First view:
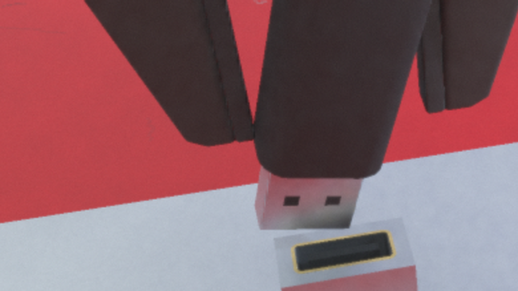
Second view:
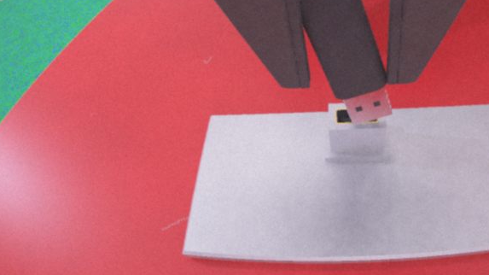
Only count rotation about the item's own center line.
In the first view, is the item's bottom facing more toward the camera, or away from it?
Away
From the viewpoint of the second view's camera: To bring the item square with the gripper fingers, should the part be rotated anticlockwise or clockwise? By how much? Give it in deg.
2° clockwise
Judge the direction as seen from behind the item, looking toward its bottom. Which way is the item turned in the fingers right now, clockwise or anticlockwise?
Anticlockwise
